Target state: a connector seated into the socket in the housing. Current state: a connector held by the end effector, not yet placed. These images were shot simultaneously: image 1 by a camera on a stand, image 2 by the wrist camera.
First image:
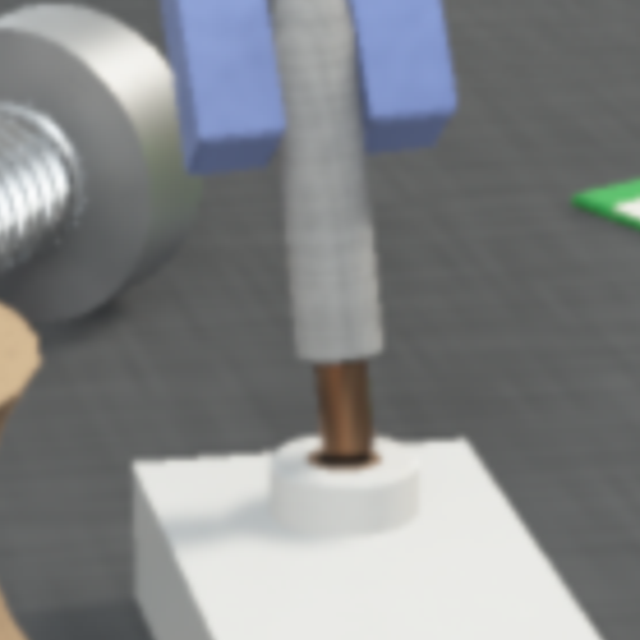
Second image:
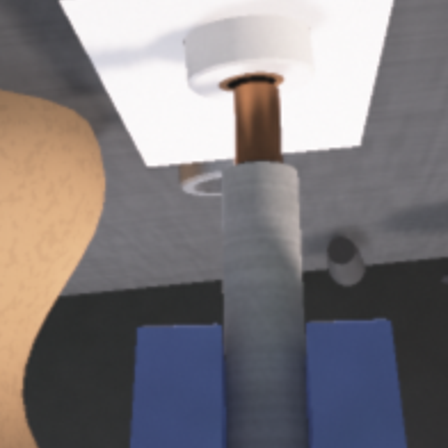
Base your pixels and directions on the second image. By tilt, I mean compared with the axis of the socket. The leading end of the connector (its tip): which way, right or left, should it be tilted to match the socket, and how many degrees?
Left, 4°
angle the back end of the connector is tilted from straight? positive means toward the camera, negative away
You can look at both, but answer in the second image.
+6°
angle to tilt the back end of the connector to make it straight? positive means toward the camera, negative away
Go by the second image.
-6°
